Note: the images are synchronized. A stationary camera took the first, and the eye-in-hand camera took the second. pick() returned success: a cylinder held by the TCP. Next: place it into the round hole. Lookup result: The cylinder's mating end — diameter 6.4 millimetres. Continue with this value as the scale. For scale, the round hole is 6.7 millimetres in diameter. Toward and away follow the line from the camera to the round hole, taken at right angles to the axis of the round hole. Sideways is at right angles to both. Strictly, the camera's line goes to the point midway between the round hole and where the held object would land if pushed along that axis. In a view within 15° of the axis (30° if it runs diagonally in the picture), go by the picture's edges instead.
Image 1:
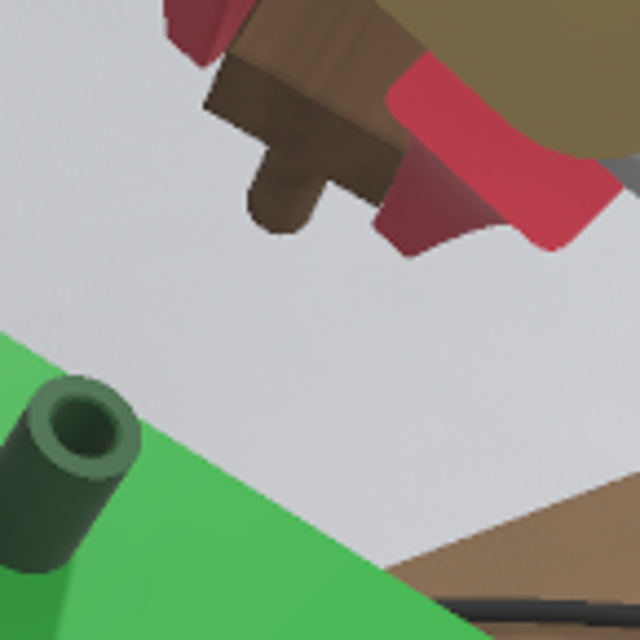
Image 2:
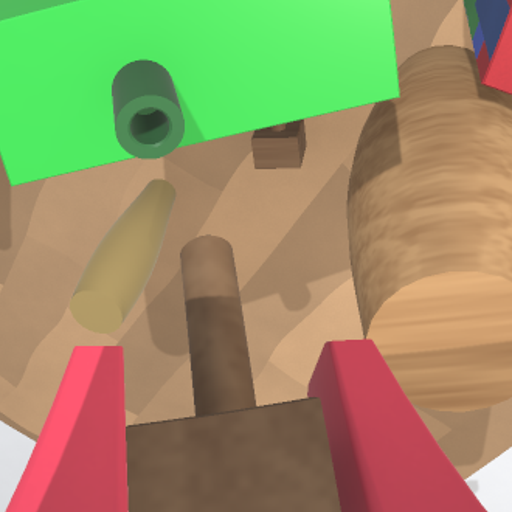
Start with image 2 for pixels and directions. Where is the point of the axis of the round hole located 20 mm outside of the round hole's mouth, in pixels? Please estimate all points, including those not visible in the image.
[160, 183]
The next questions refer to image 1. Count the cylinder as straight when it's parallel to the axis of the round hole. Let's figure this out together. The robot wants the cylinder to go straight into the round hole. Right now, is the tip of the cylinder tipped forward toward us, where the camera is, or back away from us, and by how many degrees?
Back away from us, 15 degrees.
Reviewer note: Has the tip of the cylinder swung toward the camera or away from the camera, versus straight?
The tip has swung 15° away from the camera.
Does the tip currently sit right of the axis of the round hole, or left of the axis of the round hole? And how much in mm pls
Right, 4 mm
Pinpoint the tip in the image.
[278, 206]
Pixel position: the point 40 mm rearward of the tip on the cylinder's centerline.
[362, 22]
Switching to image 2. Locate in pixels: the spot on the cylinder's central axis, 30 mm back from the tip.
[233, 476]
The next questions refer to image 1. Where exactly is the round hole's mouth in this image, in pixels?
[85, 426]
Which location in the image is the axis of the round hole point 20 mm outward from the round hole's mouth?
[156, 316]
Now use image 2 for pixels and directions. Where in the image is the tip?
[205, 249]
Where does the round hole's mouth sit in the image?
[150, 127]
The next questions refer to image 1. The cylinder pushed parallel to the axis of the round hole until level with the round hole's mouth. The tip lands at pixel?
[125, 439]
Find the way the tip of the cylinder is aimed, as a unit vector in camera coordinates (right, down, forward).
[-0.22, 0.32, 0.92]
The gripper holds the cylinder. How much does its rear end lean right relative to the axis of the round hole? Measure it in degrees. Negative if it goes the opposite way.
-4
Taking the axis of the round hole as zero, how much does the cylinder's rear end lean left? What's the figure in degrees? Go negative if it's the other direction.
4
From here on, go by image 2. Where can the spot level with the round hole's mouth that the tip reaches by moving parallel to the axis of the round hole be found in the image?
[171, 115]
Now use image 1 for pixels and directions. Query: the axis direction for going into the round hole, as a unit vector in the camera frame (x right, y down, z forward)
[-0.39, 0.48, 0.79]
